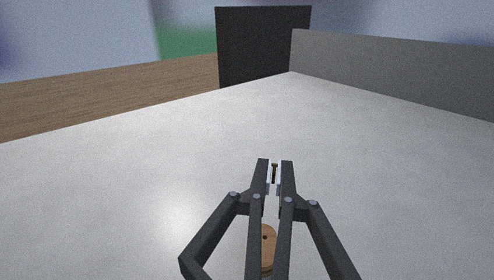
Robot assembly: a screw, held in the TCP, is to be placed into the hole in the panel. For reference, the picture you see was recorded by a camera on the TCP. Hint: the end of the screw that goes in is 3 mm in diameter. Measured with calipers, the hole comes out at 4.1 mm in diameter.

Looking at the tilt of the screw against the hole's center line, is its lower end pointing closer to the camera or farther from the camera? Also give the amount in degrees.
24° closer
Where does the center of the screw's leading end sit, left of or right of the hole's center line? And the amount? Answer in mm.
4.0 mm right
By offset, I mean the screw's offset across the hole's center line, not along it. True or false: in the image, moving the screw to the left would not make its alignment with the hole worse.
True
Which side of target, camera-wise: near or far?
Far.
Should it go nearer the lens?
Yes
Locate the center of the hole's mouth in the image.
[264, 237]
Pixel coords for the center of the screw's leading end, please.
[272, 183]
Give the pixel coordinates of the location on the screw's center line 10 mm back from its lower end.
[274, 171]
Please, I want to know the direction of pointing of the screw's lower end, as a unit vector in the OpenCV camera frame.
[-0.08, 0.99, 0.12]
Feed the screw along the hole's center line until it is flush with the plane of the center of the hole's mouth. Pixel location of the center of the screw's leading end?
[269, 234]
